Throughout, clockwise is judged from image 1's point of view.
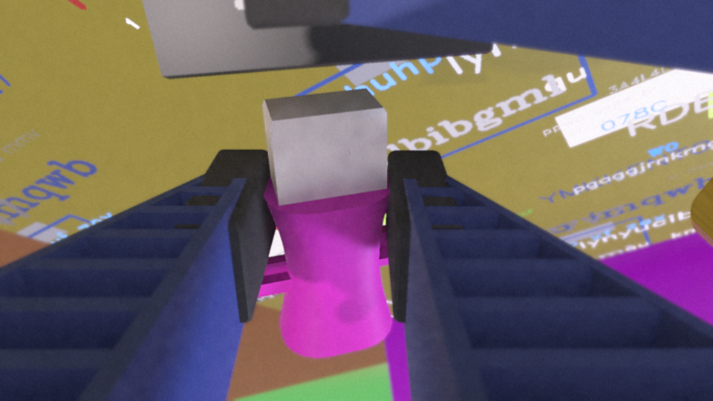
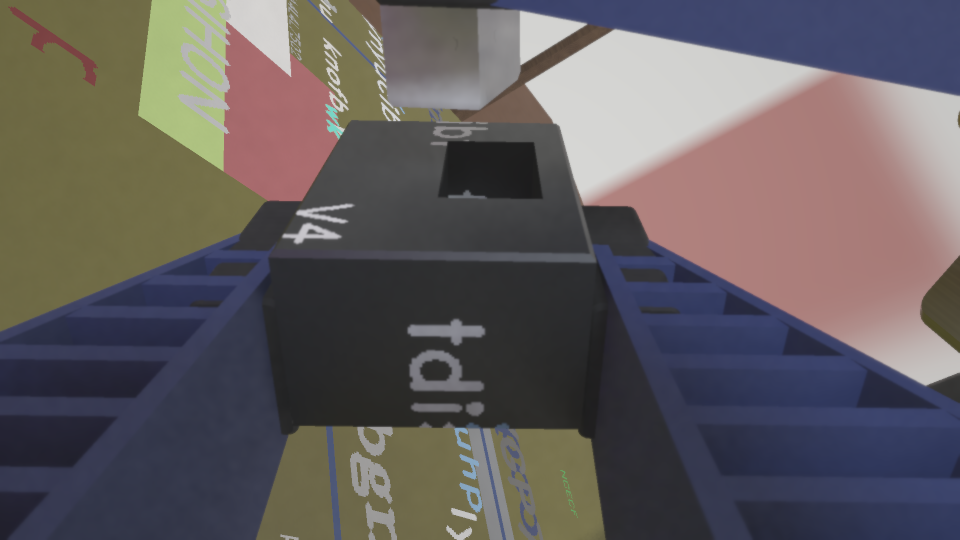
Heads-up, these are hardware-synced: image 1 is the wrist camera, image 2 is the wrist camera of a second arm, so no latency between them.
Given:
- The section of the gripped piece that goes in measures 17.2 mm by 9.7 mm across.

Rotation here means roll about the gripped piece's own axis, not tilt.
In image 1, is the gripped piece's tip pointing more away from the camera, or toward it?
toward
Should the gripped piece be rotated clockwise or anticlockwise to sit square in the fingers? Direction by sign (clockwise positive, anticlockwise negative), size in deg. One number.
15.3
